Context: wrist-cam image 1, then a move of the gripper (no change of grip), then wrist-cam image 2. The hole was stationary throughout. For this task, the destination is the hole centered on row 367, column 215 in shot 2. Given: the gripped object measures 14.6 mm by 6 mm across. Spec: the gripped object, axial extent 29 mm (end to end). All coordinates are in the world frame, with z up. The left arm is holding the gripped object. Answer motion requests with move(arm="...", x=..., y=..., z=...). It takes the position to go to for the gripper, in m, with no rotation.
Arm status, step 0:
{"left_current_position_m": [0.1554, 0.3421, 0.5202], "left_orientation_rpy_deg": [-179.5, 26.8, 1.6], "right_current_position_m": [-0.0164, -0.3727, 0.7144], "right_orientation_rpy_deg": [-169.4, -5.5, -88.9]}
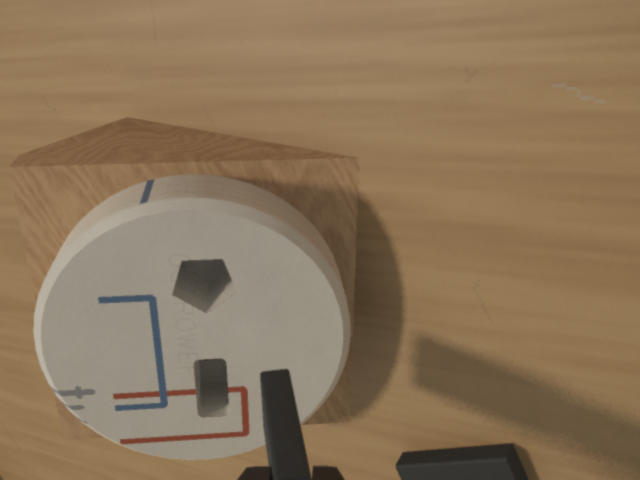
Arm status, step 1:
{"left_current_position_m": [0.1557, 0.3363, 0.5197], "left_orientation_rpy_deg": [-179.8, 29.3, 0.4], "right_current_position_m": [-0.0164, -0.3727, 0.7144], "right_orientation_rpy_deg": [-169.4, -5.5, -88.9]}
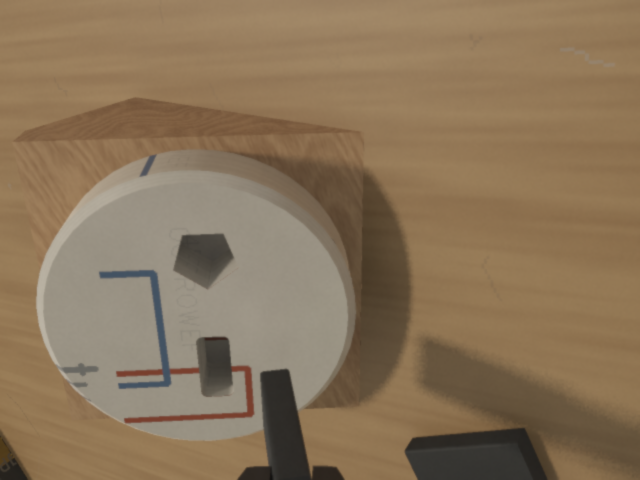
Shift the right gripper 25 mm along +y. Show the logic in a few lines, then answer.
Now at [-0.0164, -0.3727, 0.7144]
Move by [0.0000, 0.0250, 0.0000]
x: -0.0164 + 0.0000 = -0.0164
y: -0.3727 + 0.0250 = -0.3477
z: 0.7144 + 0.0000 = 0.7144
Answer: move(arm="right", x=-0.0164, y=-0.3477, z=0.7144)
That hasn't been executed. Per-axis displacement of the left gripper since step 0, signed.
[0.0003, -0.0058, -0.0005]
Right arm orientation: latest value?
[-169.4, -5.5, -88.9]
